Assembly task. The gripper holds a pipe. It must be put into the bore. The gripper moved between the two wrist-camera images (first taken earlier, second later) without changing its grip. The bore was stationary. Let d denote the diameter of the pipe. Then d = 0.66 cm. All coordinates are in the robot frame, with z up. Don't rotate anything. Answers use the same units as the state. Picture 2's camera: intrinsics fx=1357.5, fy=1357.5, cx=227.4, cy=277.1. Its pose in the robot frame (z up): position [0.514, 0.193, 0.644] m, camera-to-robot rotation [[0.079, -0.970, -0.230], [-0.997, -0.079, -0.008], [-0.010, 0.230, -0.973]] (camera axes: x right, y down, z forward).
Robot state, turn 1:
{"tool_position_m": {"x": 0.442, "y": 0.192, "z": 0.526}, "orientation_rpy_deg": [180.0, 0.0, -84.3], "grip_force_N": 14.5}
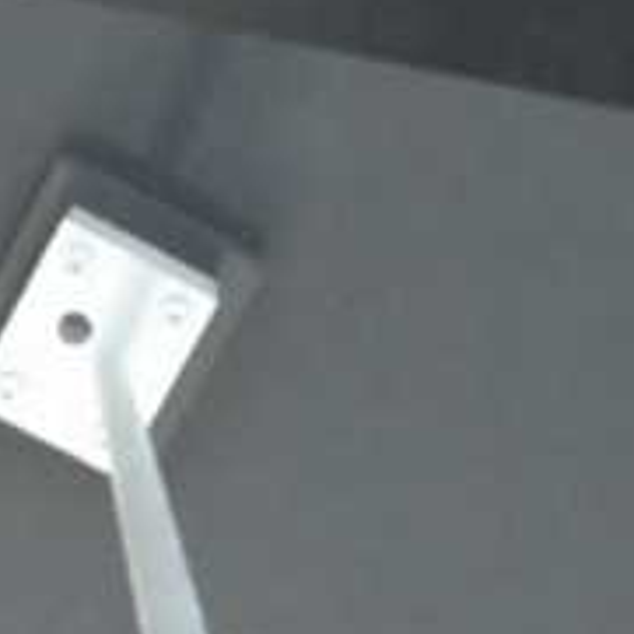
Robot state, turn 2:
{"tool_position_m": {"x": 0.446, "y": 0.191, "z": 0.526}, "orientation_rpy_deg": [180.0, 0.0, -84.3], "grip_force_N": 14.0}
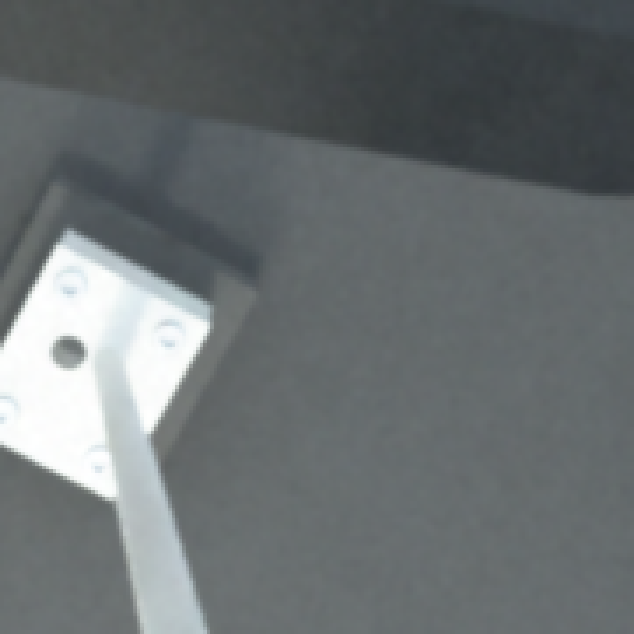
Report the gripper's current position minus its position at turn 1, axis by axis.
{"x": 0.004, "y": -0.001, "z": 0.000}
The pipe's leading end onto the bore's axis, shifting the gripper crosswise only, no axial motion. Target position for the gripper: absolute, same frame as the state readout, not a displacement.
{"x": 0.447, "y": 0.198, "z": 0.526}
